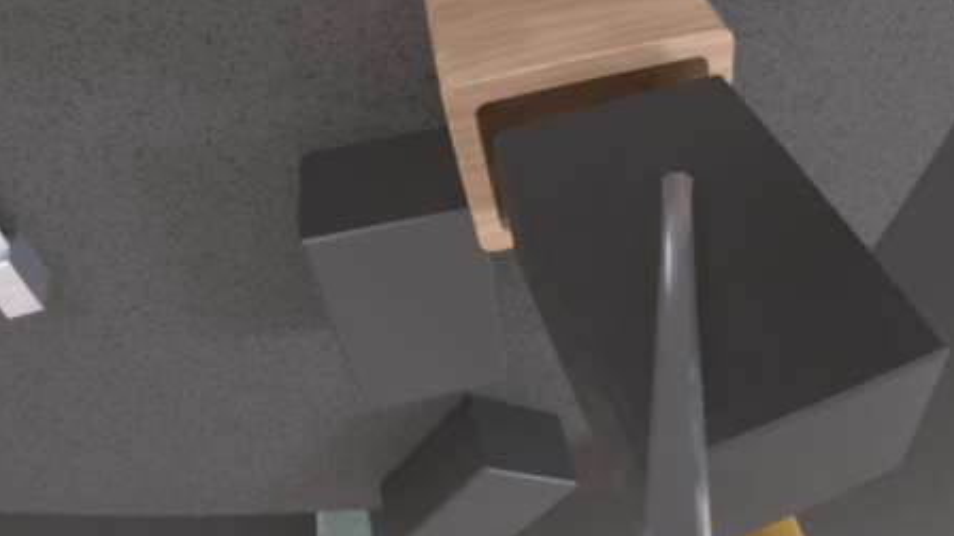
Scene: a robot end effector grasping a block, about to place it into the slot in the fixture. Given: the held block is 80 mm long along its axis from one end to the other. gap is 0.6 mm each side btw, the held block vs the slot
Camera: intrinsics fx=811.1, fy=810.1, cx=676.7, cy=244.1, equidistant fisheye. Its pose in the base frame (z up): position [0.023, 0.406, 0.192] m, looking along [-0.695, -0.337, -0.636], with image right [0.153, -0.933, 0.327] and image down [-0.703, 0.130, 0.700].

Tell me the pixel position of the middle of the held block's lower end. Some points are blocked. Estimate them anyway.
[615, 168]
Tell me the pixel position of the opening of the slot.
[600, 147]
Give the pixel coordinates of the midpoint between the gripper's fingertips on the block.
[677, 261]
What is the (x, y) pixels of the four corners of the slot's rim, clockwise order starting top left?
[473, 105], [709, 54], [706, 182], [502, 233]
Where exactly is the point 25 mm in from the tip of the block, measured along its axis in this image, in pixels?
[660, 243]
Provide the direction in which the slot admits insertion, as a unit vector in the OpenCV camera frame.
[-0.33, -0.70, 0.64]
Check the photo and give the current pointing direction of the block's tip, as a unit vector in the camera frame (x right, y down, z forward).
[-0.41, -0.66, 0.63]
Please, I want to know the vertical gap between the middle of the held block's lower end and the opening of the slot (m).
0.0092
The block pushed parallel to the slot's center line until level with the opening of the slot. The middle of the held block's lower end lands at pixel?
[604, 142]
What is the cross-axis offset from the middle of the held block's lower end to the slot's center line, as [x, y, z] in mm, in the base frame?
[-1.3, 0.8, 0.0]
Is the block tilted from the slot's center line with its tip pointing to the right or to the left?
Left
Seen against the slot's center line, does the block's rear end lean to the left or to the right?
Right
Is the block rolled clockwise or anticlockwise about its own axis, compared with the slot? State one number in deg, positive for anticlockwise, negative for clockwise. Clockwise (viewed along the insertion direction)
-1
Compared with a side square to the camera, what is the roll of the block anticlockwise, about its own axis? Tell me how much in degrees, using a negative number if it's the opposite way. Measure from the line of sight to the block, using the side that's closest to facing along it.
-20
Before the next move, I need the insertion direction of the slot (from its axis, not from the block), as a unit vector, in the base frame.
[0.00, 0.00, -1.00]
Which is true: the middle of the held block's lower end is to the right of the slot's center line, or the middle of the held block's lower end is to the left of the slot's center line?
Right
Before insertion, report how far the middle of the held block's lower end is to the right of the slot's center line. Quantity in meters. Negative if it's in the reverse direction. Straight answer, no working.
0.0013
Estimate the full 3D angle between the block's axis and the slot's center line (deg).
5
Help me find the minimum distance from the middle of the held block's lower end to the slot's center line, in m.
0.0016
